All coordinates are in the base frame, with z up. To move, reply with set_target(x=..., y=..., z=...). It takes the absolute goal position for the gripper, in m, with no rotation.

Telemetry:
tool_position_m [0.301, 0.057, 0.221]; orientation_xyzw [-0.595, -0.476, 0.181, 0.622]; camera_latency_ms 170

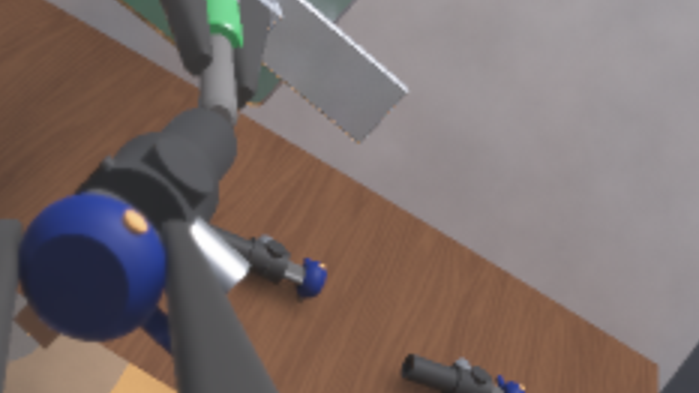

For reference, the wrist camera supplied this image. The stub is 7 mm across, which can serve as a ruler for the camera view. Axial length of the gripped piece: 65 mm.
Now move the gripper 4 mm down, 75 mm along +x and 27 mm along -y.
set_target(x=0.376, y=0.030, z=0.217)
